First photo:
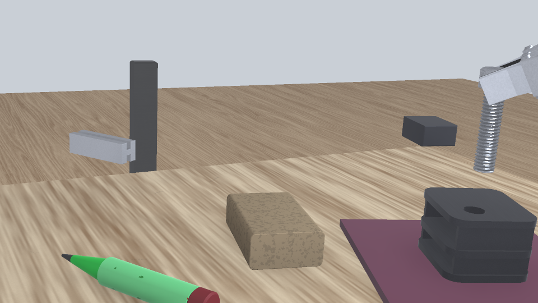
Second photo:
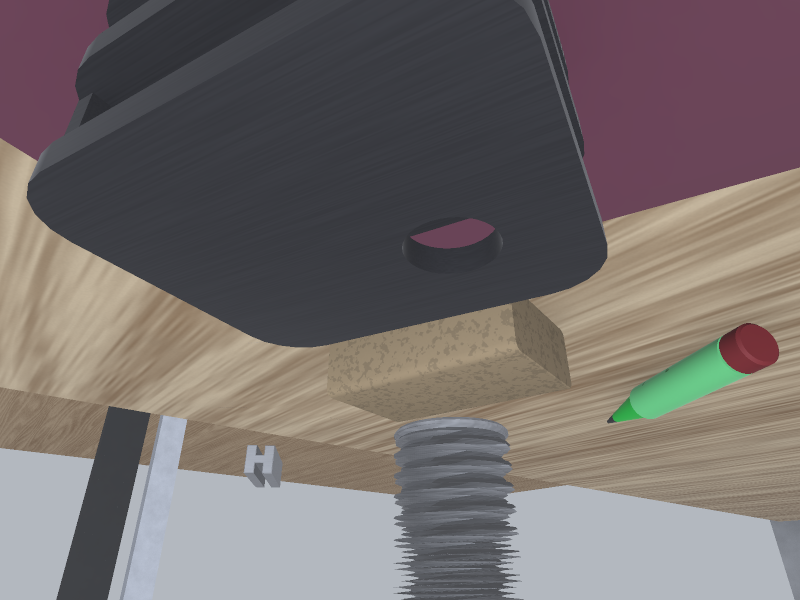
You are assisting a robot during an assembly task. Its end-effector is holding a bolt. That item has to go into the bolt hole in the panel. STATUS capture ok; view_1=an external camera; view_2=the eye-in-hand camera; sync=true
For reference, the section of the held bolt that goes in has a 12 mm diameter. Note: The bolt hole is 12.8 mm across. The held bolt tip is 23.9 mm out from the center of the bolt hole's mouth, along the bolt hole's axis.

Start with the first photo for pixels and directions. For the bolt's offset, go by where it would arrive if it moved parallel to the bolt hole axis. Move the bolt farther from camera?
No
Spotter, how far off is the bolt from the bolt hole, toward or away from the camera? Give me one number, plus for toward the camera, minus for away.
-1.3 mm
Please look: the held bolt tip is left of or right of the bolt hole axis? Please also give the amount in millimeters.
right, 1.9 mm
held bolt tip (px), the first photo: (483, 170)
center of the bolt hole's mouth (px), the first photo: (474, 210)
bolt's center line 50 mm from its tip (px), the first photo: (496, 83)
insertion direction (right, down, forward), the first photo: [-0.06, 0.96, 0.26]
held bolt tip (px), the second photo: (450, 431)
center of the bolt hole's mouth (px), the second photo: (452, 247)
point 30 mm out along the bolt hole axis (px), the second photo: (466, 496)
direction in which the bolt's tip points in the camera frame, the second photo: [0.00, -0.88, 0.47]
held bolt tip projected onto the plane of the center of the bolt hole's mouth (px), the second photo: (441, 239)
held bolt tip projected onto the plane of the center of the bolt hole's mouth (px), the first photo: (477, 210)
